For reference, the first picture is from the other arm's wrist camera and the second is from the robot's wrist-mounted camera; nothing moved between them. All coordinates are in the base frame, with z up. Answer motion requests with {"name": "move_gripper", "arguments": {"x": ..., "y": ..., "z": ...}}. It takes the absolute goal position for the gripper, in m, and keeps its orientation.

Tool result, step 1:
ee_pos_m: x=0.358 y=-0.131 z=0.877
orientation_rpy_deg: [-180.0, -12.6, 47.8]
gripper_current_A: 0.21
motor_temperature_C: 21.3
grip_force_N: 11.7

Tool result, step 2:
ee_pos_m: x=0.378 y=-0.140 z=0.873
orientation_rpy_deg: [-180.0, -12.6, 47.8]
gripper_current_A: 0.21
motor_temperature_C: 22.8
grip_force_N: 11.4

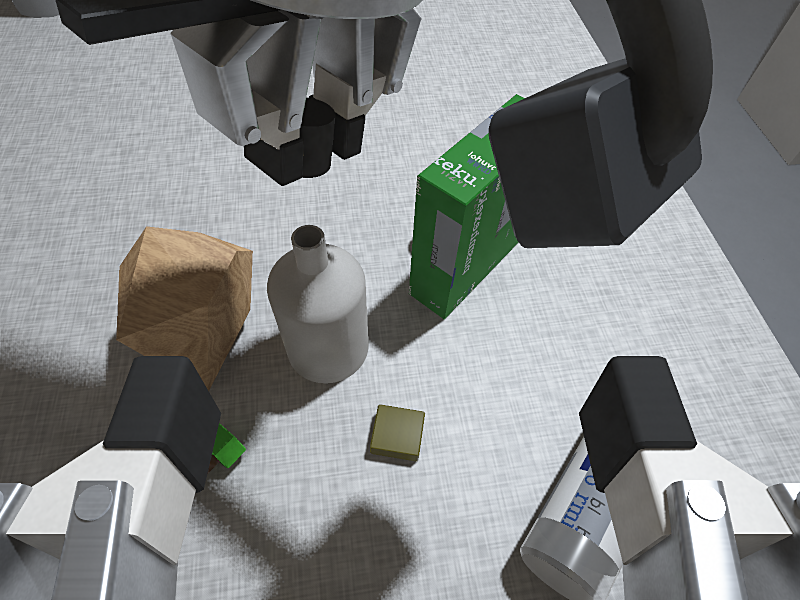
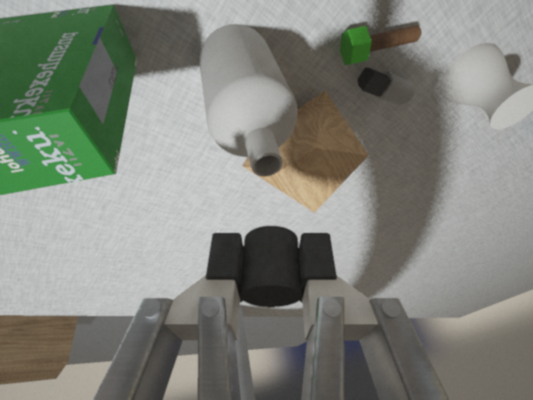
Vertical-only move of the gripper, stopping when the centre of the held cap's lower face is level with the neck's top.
{"name": "move_gripper", "arguments": {"x": 0.378, "y": -0.140, "z": 0.839}}

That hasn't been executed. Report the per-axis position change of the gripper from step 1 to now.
x=0.020 y=-0.009 z=-0.004

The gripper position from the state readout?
x=0.378 y=-0.140 z=0.873

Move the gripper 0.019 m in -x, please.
{"name": "move_gripper", "arguments": {"x": 0.359, "y": -0.140, "z": 0.873}}

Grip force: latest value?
11.4 N
